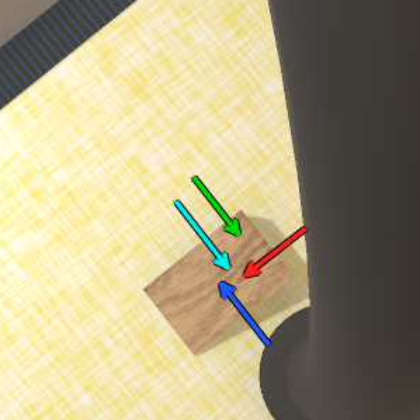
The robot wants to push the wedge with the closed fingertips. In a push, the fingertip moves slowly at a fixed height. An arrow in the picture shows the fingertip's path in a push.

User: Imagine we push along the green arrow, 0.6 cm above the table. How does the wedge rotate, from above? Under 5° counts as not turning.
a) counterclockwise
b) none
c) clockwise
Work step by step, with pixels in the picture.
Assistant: The push goes from (194, 178) to (237, 233).
In the picture, it goes mostly down.
The center of mass is at (230, 273).
The push's line passes right of the center of mass.
Pushing down, right of the center of mass, turns it clockwise.
Answer: c
